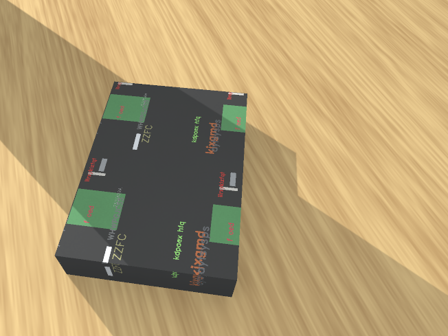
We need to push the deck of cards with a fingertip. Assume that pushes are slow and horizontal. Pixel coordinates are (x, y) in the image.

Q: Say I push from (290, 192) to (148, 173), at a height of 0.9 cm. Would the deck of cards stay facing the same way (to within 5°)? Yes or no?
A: Yes
